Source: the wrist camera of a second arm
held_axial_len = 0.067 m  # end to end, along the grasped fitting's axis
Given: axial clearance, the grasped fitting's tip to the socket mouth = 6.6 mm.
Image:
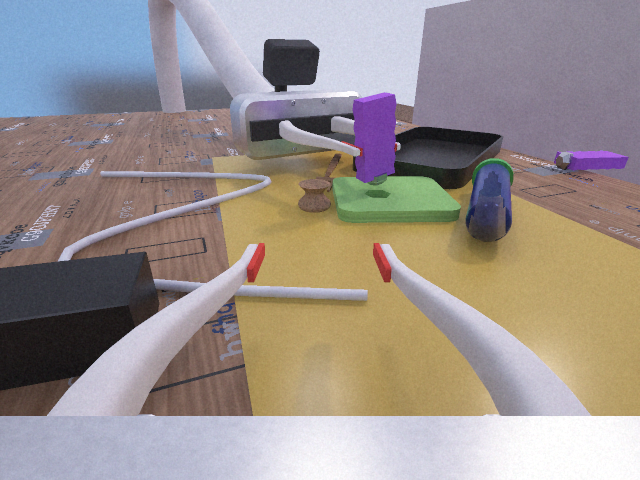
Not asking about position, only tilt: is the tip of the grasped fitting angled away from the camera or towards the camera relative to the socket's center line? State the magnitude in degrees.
Away, 8 deg
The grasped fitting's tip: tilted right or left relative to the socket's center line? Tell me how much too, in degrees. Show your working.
Tip at [375, 182]
50 mm back along its center line: [374, 121]
If it were straight, that would be at [380, 118]
The difference has a component of 5.7 px left
At about 1.35 px/mm, that's 5.7 / 1.35 = 4.2 mm
Its rear end leans asin(4.2 / 50) = 5° that way, so its tip points right
Answer: Right, 5 deg
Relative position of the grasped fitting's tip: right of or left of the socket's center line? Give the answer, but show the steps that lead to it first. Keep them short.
Tip at [375, 182], socket at [377, 193]
Gap along the axis ≈ 6.6 mm
Pushed straight in, it lands at [375, 190]
Its miss has a component of 3.0 px left
Scale that way ≈ 1.23 px/mm
Offset = 3.0 / 1.23 = 2.4 mm
Answer: Left
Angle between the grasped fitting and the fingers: 93 deg
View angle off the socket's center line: 71 deg
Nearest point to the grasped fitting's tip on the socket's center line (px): [378, 186]
